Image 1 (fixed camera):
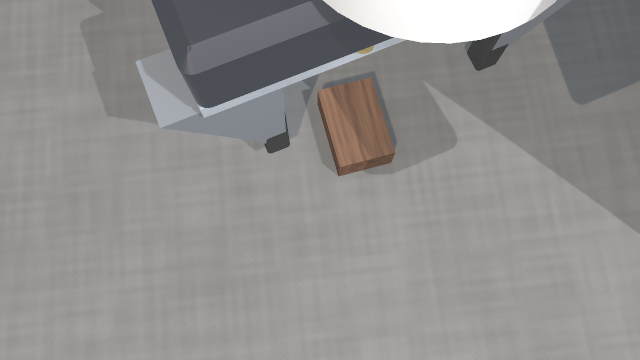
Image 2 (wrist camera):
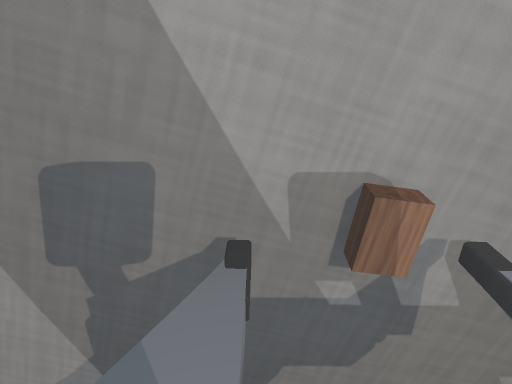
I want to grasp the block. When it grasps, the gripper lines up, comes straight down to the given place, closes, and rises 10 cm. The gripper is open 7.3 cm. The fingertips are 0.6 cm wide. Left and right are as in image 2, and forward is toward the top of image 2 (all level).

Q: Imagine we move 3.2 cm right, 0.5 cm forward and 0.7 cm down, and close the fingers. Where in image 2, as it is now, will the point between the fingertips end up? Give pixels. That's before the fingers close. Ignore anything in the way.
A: [438, 228]

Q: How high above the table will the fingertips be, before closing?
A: 0.5 cm

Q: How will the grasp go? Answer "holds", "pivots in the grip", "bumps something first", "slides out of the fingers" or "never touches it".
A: holds
